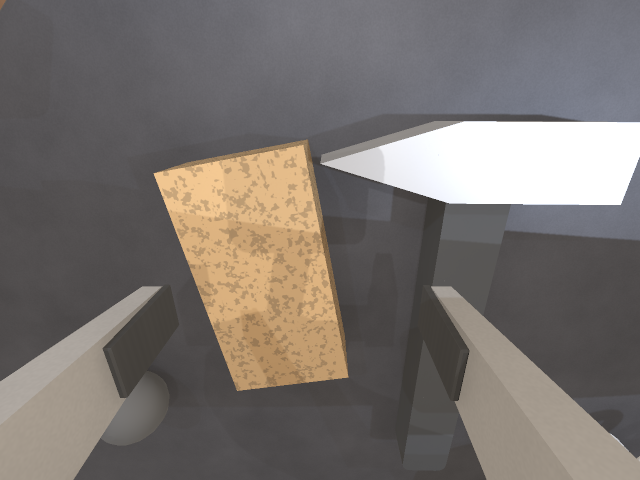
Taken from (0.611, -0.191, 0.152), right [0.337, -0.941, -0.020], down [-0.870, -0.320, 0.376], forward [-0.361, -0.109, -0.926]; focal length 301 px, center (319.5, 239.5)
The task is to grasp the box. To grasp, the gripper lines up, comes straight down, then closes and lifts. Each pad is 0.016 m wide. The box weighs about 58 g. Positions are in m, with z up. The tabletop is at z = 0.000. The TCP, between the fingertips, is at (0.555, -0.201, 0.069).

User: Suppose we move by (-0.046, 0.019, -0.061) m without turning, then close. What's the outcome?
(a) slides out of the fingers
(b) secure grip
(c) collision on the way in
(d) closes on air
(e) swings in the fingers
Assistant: c
